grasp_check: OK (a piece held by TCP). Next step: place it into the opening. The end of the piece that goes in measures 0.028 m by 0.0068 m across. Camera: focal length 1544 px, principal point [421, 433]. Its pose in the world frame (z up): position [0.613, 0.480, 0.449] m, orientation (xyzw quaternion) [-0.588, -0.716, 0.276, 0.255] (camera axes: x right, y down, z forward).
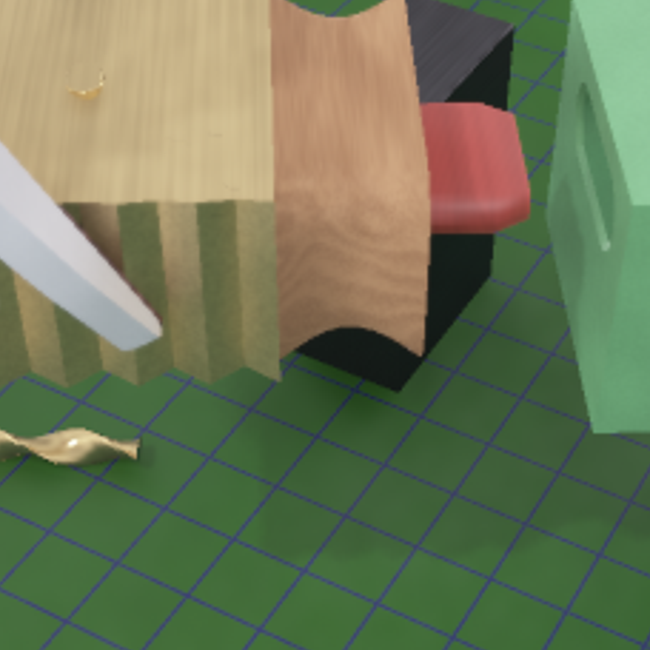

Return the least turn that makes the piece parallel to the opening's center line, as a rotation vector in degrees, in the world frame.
[0, 0, 0]
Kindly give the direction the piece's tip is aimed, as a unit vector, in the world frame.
[-0.26, 0.97, 0.00]
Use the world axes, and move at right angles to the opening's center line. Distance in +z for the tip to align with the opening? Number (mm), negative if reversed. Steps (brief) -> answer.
Move down in the image ≈ 0.0 mm, along [0.57, 0.15, -0.81]
Move away from the camera ≈ 0.0 mm, along [-0.78, -0.21, -0.59]
z: 0.0 × -0.81 + 0.0 × -0.59 = 0.0 mm
Final answer: 0.0
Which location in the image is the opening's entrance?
[593, 164]
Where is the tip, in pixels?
[520, 165]
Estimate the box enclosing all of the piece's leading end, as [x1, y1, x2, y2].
[509, 107, 531, 226]
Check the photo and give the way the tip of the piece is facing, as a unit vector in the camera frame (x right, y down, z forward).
[1.00, -0.03, 0.09]
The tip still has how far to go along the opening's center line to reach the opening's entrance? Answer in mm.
11.3 mm
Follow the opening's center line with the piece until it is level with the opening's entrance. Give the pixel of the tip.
[593, 164]
